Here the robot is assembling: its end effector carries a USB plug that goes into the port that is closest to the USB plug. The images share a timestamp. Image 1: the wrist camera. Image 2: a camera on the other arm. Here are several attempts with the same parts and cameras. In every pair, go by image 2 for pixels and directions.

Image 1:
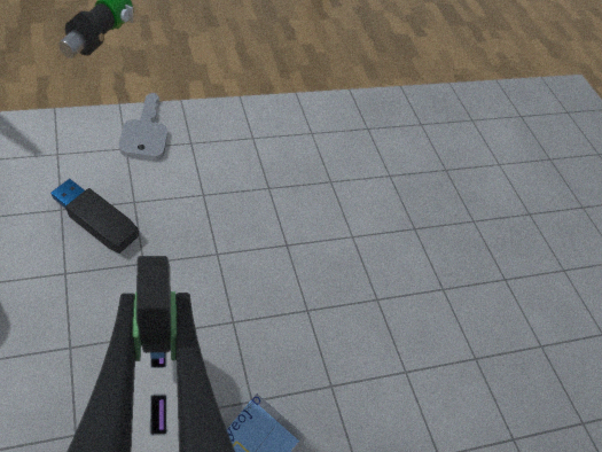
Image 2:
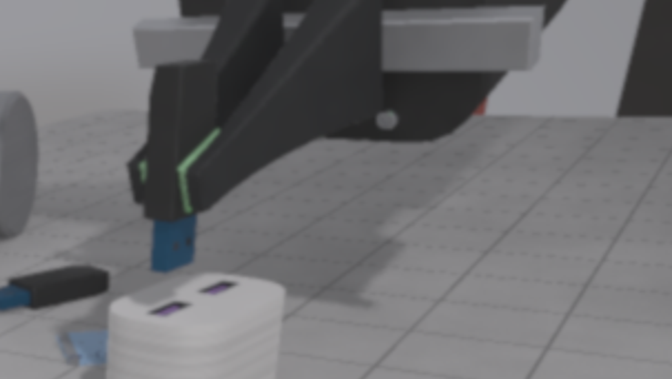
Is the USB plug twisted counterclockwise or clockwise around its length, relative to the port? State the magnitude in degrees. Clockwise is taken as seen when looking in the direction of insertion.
0°
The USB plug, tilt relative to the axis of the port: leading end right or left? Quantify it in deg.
0°
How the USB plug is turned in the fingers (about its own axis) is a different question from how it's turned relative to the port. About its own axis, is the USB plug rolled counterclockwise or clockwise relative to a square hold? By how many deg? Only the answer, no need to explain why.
0°
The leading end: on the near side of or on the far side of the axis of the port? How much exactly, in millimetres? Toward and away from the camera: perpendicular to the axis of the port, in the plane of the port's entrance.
0.0 mm

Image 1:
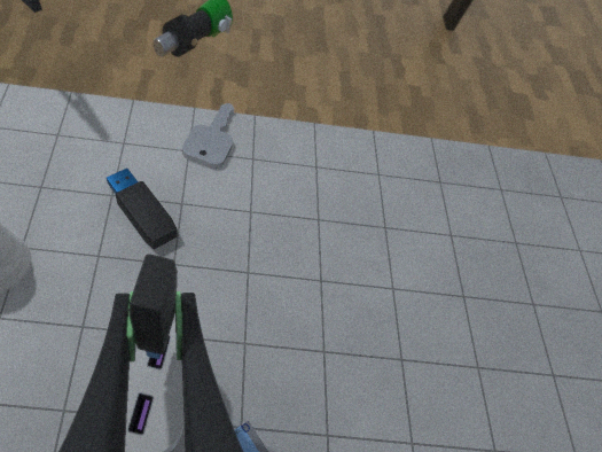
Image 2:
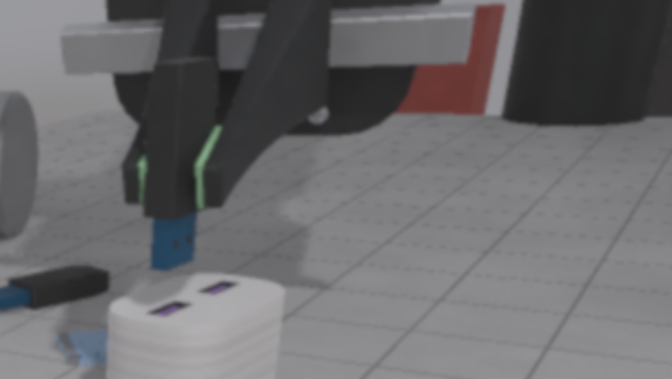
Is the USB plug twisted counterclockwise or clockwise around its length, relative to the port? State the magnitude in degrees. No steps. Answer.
0°
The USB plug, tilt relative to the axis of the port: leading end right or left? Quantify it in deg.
0°
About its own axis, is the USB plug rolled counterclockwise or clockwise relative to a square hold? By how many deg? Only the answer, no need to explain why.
Clockwise, 16°
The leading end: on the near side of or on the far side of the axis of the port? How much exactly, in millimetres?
Near side, 0.2 mm

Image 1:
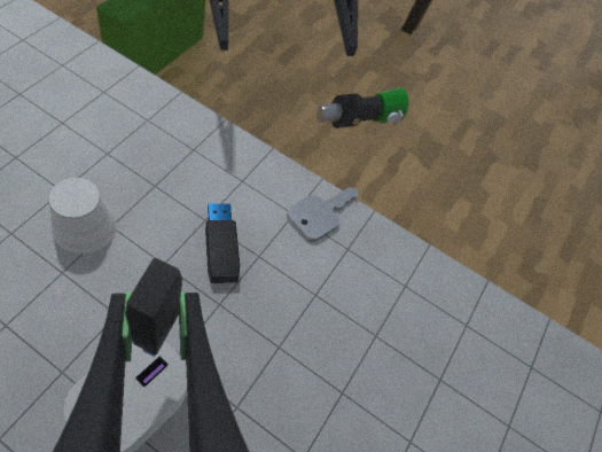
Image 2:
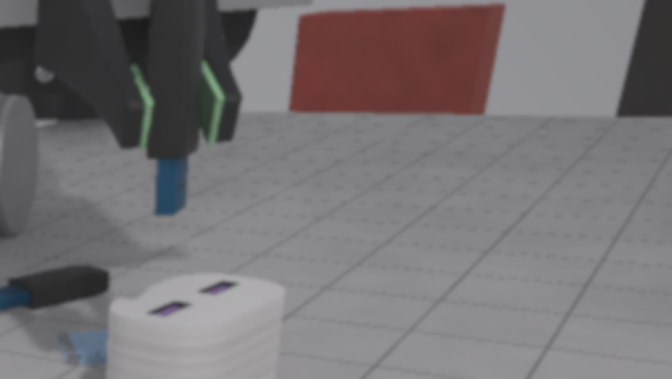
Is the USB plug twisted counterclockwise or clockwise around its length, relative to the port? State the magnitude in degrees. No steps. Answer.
Counterclockwise, 20°
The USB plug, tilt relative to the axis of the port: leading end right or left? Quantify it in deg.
Right, 1°
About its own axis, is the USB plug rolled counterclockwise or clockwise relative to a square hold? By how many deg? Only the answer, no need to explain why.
Clockwise, 28°
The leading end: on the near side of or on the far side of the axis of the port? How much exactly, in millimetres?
Near side, 5.7 mm
